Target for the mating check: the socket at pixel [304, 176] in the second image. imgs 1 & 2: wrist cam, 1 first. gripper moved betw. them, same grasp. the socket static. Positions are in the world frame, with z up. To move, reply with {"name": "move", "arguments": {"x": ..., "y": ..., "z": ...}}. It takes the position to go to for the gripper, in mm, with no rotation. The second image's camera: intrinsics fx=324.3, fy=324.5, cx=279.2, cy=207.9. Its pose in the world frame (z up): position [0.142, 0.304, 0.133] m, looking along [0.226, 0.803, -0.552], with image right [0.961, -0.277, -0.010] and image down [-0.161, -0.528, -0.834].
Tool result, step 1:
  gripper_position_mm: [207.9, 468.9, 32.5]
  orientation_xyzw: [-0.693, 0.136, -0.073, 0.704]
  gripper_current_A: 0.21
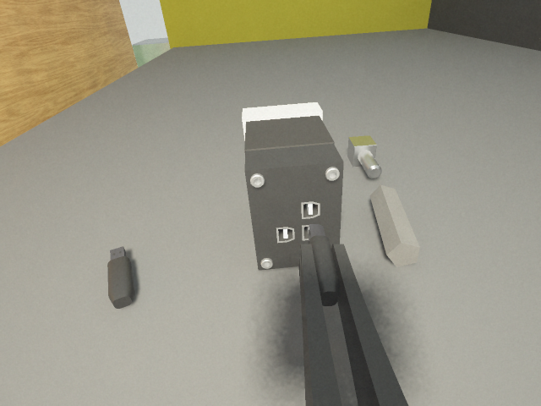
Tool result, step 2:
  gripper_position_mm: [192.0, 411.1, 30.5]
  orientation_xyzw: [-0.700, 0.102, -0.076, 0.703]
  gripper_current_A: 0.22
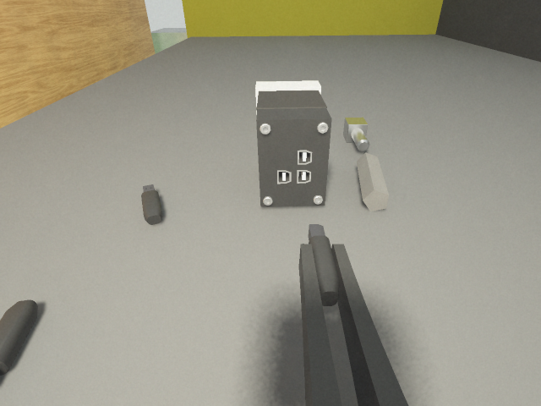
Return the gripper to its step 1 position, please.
{"name": "move", "arguments": {"x": 207.9, "y": 468.9, "z": 32.5}}

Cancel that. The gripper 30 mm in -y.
{"name": "move", "arguments": {"x": 192.0, "y": 381.1, "z": 30.5}}

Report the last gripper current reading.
0.22 A
